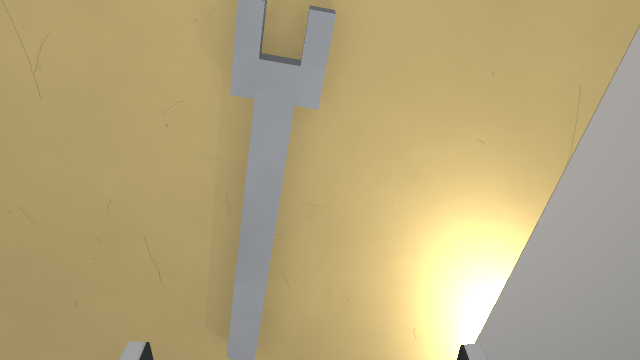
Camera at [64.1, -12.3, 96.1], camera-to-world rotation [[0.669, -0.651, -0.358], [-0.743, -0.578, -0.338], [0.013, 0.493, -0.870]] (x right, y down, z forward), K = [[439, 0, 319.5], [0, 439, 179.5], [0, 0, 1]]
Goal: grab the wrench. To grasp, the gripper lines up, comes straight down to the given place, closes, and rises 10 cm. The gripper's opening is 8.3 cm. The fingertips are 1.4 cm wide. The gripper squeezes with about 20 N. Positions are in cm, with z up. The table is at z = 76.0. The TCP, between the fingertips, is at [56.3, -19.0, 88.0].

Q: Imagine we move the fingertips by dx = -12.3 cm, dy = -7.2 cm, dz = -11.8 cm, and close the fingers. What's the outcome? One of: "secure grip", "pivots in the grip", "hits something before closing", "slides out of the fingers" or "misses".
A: pivots in the grip

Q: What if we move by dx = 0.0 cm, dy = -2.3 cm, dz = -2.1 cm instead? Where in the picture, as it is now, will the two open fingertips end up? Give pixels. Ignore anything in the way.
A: [235, 335] and [481, 337]
